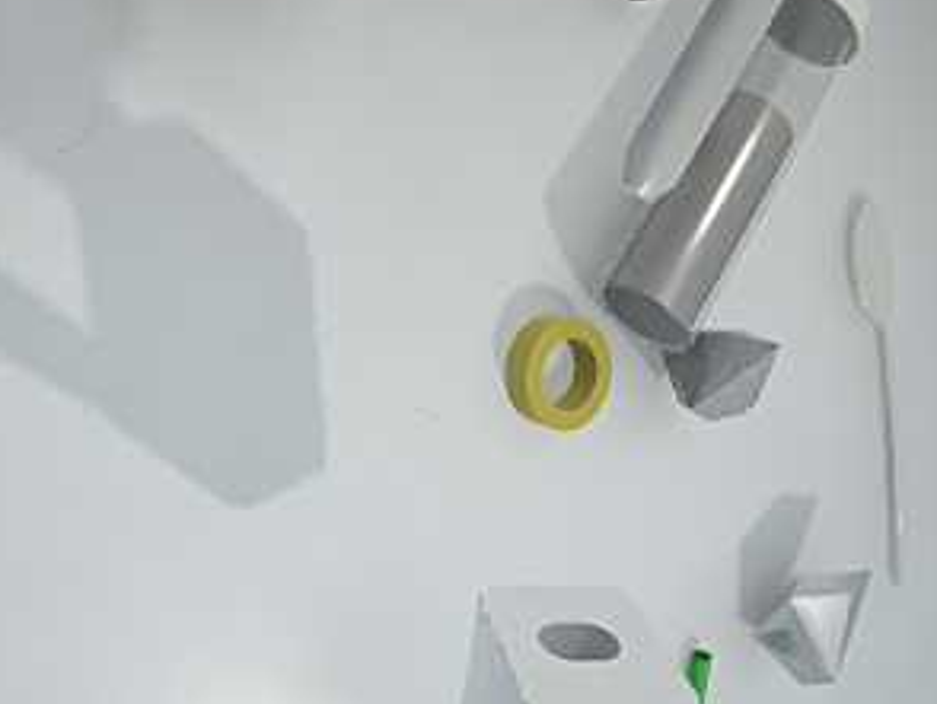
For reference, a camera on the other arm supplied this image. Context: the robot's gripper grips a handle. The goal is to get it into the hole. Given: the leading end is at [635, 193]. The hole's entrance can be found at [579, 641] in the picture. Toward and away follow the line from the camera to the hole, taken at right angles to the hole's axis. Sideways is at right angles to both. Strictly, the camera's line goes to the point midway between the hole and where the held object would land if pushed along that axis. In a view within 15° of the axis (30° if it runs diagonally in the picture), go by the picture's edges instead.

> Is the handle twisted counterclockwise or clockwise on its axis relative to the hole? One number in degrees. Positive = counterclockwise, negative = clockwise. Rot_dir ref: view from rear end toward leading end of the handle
16.9
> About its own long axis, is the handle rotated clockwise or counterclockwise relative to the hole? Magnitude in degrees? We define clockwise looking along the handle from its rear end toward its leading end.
counterclockwise, 16.9°
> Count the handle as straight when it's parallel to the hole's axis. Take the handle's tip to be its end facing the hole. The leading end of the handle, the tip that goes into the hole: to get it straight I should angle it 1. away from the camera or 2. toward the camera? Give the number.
1
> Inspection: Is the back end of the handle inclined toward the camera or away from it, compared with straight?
The back end is inclined 12.3° away from the camera.
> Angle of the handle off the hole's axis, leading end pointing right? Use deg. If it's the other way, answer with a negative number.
-23.2
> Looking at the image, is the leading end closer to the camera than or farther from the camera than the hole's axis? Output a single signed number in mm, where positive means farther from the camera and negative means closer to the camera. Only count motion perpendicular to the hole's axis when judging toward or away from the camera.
4
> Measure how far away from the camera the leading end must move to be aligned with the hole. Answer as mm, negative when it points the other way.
-4
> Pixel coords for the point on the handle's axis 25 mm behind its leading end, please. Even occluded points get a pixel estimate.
[728, 34]
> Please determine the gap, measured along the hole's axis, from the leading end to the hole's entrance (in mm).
61 mm
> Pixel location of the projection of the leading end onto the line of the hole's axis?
[657, 199]
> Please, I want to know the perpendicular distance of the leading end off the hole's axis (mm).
5 mm
